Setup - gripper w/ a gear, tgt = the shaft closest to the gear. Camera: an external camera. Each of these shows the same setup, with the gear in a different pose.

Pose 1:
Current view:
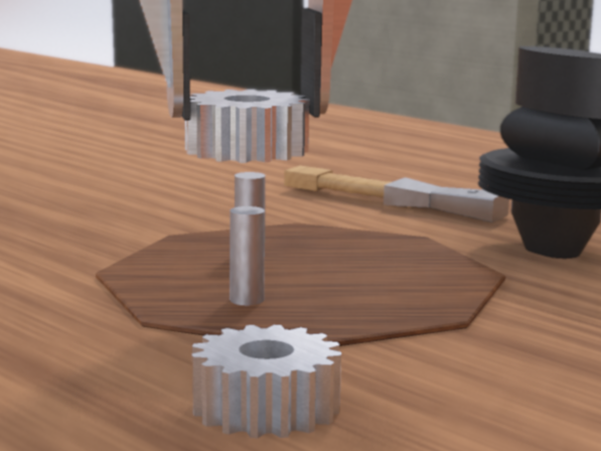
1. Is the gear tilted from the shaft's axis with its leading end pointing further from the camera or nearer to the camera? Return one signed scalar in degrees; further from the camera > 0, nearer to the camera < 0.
0
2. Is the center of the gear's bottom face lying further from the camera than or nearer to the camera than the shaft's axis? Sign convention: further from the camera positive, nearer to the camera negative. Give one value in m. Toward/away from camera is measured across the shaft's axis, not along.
0.0000
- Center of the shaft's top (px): (247, 210)
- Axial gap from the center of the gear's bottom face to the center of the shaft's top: 0.0171 m

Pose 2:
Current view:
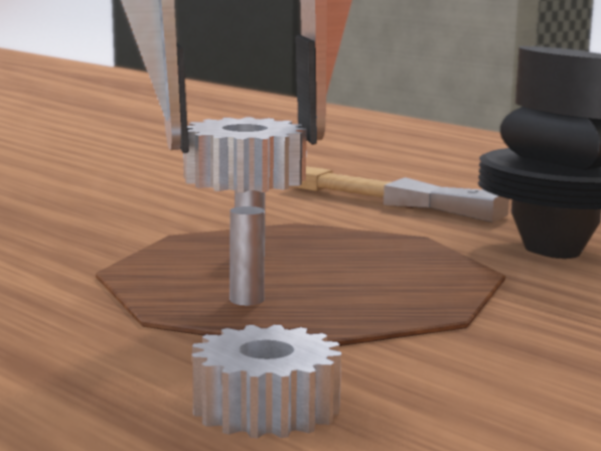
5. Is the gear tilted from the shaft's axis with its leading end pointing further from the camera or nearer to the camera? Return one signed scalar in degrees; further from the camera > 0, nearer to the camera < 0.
0
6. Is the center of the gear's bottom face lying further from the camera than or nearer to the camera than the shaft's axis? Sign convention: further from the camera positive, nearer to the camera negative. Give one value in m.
+0.0006
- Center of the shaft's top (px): (247, 210)
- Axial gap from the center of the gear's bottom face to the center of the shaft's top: 0.0089 m

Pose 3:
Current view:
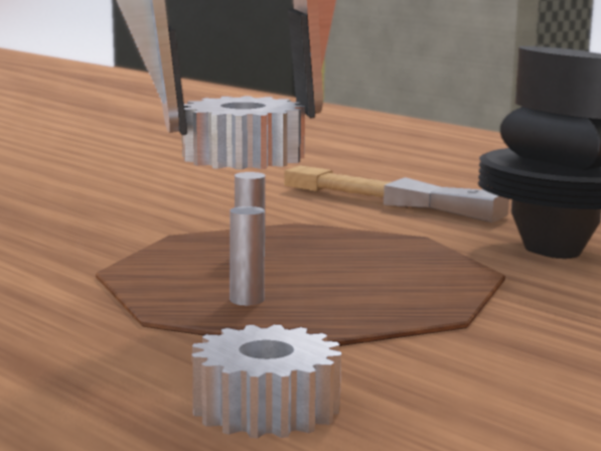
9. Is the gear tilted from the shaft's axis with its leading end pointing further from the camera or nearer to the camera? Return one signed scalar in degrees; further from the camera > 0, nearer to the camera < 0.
0
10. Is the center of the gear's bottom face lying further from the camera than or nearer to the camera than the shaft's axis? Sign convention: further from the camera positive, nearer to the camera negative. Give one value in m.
+0.0017
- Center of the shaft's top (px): (247, 210)
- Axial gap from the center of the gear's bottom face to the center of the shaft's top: 0.0149 m

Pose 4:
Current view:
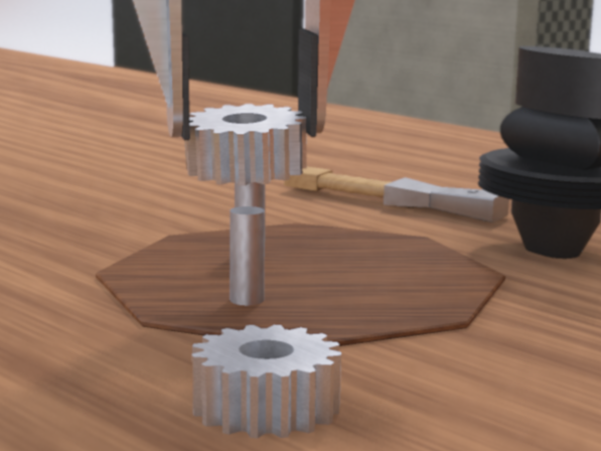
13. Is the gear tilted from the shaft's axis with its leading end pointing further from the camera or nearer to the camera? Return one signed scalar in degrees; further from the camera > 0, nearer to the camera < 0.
+4
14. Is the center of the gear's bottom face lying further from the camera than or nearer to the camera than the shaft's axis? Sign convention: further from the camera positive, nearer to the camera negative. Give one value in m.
+0.0056
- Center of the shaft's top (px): (247, 210)
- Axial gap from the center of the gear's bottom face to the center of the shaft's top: 0.0110 m
